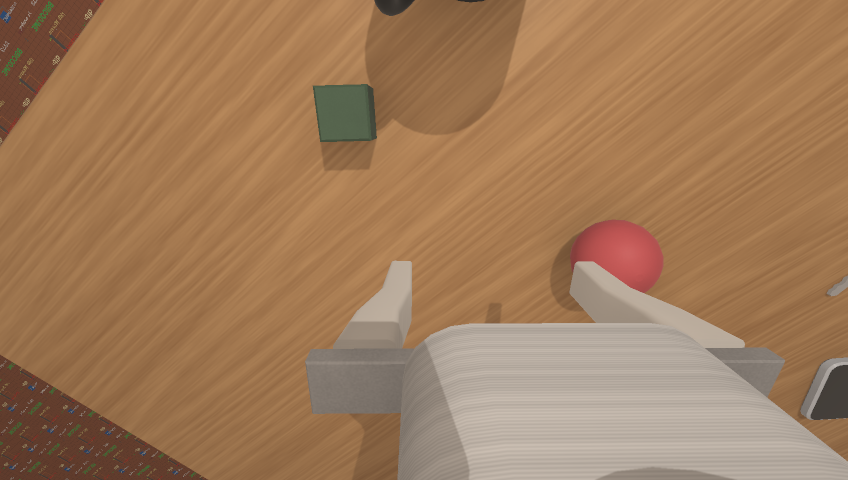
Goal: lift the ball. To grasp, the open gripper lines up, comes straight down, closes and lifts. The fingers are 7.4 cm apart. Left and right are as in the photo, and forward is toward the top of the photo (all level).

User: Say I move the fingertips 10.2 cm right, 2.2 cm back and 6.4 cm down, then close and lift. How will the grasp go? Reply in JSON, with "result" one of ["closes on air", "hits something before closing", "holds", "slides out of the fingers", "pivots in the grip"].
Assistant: {"result": "holds"}
